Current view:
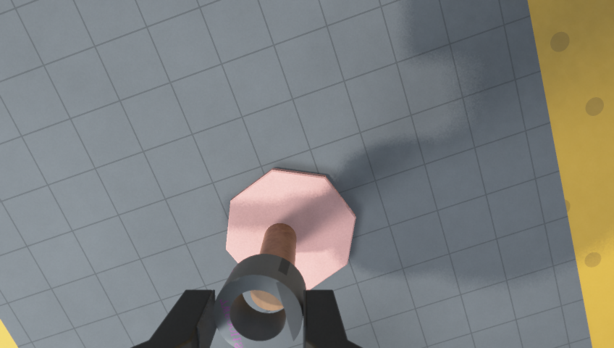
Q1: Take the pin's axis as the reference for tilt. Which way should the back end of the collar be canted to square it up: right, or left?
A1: It should be canted right.
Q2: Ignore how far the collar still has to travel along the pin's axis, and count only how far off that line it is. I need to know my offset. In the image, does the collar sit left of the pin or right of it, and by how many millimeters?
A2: Left of it, 2 mm
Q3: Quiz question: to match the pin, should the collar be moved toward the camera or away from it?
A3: Away from it
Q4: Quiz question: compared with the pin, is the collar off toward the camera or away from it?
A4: Toward it
